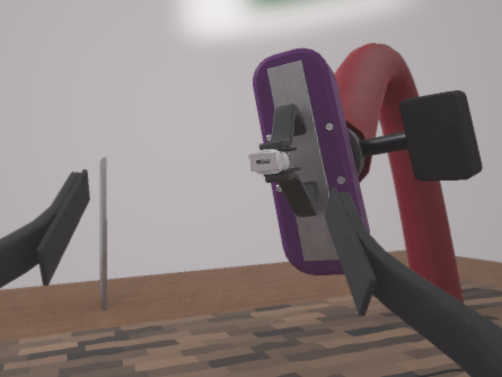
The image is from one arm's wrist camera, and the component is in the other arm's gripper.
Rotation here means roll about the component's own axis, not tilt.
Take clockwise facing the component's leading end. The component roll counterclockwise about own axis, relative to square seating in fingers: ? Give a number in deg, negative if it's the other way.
-5

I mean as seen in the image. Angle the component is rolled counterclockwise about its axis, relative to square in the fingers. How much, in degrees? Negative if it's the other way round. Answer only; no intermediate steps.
-5
